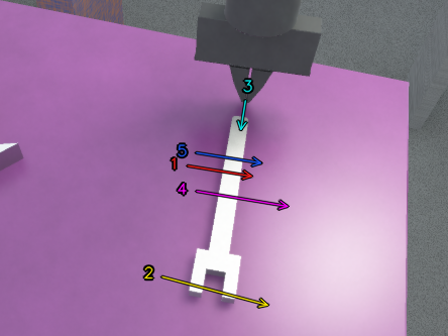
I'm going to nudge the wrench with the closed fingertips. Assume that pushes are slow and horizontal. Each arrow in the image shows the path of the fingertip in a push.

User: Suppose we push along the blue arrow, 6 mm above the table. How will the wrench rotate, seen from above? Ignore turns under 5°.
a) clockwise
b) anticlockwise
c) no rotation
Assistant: a
